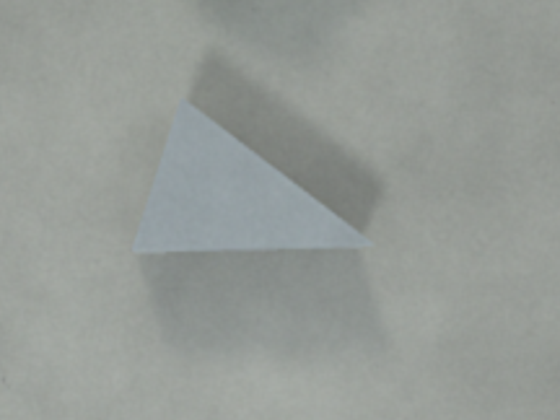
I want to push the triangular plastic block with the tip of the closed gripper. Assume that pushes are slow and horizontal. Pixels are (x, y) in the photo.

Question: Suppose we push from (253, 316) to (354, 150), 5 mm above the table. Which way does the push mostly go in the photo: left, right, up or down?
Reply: up

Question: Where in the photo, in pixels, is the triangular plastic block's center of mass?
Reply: (227, 201)

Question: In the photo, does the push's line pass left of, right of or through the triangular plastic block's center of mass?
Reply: Right of it

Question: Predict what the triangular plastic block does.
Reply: It slides, and turns counterclockwise by about 45° (seen from above).
